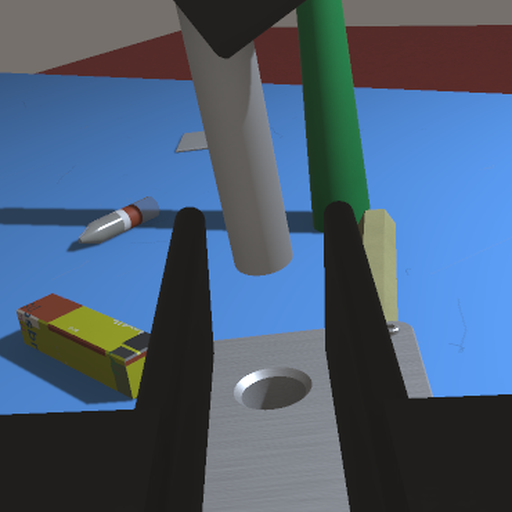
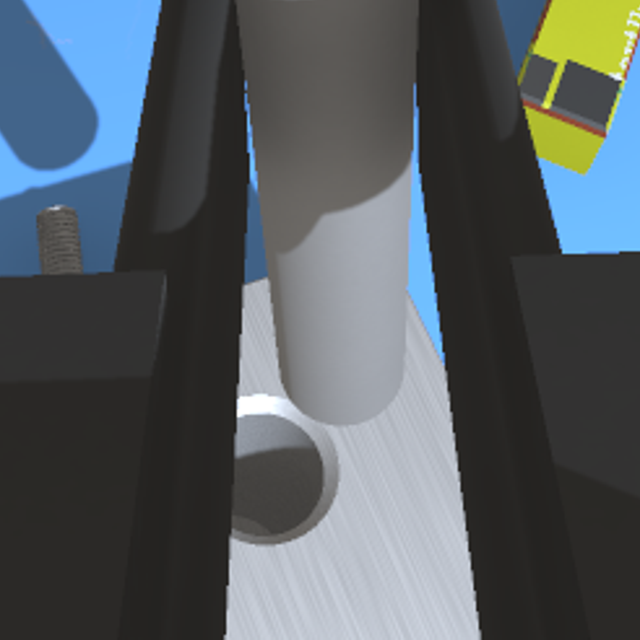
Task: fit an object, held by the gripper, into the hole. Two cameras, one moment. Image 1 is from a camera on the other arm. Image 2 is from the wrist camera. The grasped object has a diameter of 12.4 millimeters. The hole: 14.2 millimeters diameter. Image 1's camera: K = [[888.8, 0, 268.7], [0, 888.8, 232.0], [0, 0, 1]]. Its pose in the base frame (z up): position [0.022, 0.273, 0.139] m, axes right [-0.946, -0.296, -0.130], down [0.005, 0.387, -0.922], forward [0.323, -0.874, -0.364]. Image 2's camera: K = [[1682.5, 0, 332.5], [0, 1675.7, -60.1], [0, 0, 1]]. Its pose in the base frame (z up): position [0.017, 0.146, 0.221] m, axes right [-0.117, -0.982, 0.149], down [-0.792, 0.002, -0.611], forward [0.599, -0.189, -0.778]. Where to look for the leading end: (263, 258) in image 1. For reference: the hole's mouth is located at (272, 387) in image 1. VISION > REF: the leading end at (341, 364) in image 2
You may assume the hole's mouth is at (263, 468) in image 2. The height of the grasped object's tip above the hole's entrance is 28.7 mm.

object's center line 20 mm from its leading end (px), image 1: (246, 175)
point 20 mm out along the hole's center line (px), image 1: (260, 305)
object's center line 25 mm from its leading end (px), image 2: (337, 253)
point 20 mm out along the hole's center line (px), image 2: (286, 397)
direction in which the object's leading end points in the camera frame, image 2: [0.02, 0.59, 0.81]
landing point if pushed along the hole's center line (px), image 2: (302, 470)
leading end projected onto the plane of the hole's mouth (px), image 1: (280, 377)
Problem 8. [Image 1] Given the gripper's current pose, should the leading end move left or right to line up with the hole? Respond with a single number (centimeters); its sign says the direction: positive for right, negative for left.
-0.2
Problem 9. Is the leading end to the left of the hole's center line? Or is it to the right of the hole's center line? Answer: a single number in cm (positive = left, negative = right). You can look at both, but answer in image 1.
-0.2
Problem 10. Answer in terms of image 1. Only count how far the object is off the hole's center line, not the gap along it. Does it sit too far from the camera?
Yes.
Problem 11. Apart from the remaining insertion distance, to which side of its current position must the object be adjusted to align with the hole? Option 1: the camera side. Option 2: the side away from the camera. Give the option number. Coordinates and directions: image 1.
1
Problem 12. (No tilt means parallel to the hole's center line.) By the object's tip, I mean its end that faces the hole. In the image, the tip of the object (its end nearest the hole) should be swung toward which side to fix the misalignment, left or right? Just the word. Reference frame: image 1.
left
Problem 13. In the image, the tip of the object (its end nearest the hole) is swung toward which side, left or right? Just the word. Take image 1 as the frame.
right
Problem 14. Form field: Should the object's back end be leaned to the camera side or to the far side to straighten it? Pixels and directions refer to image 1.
The back end should be leaned 9.4° to the far side.
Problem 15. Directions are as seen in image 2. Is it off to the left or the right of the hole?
right
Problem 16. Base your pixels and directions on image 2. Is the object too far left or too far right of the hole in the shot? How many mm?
Right, 4 mm
